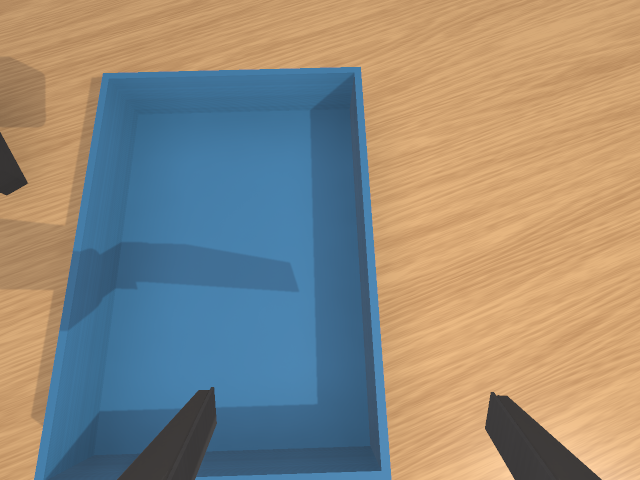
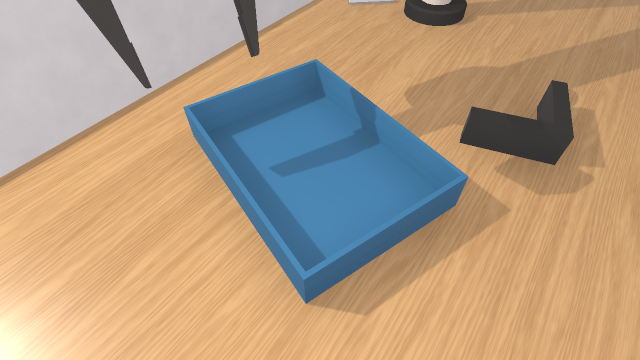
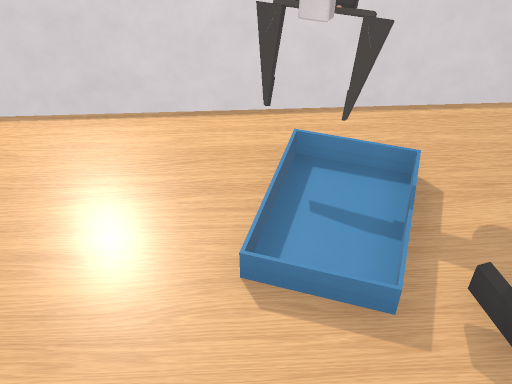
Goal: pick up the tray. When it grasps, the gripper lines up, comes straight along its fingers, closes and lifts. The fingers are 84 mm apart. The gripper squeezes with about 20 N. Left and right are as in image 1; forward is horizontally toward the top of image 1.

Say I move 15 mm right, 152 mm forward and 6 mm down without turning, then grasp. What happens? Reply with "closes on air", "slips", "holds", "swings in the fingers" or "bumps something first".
closes on air
